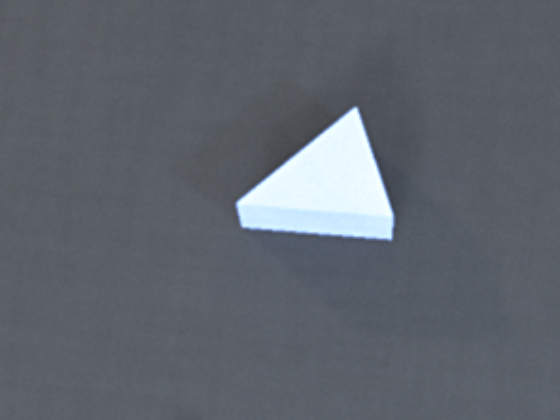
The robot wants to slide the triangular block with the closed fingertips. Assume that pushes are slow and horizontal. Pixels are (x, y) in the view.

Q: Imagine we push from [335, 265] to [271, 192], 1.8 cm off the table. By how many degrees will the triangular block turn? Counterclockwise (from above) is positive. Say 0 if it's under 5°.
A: -35
